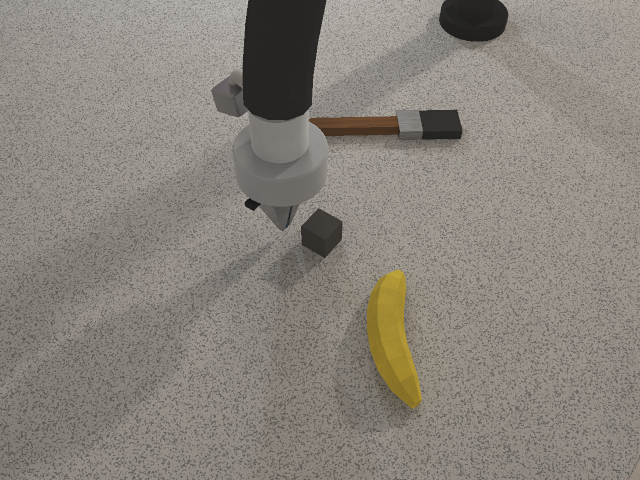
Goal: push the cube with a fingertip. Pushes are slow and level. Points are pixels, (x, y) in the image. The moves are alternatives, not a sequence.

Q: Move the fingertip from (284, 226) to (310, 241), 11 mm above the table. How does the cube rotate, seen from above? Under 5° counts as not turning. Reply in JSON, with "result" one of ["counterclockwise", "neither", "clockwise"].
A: {"result": "counterclockwise"}

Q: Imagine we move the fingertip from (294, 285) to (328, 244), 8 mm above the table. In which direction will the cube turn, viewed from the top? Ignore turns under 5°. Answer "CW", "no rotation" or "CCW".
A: CCW

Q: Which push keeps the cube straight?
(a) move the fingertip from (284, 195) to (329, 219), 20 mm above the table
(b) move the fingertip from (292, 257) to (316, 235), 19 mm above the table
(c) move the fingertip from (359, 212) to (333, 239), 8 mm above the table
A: (b)
